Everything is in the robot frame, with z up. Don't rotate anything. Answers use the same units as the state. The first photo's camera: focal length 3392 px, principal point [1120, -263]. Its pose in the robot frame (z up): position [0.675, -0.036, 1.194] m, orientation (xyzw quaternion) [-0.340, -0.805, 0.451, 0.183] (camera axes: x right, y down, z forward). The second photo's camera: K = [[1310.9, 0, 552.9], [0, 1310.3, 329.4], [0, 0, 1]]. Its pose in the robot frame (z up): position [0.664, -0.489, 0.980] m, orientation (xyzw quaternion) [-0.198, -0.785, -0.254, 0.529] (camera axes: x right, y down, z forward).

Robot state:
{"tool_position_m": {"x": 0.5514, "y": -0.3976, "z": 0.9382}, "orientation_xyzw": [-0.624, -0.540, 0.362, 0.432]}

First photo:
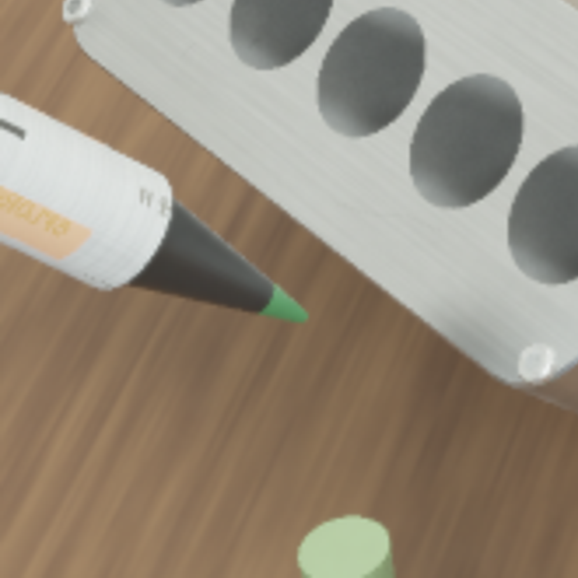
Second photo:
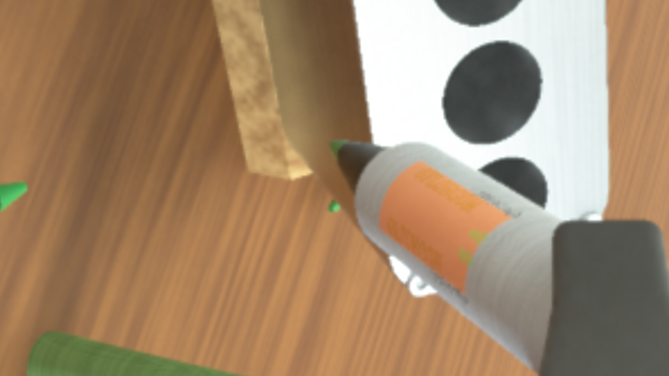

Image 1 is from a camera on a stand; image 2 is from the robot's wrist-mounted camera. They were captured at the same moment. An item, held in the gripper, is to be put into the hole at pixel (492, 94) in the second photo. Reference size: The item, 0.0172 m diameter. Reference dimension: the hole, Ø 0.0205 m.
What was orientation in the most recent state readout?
[-0.624, -0.540, 0.362, 0.432]
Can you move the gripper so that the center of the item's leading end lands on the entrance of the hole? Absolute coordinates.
{"x": 0.5225, "y": -0.3953, "z": 0.9548}
